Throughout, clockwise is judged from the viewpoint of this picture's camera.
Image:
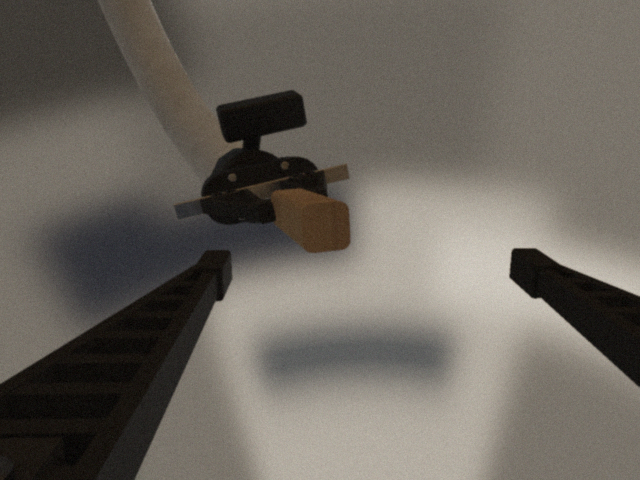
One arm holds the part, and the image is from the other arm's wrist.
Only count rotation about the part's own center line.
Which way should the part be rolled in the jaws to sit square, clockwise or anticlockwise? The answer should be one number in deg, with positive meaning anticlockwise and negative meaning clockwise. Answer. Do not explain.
9
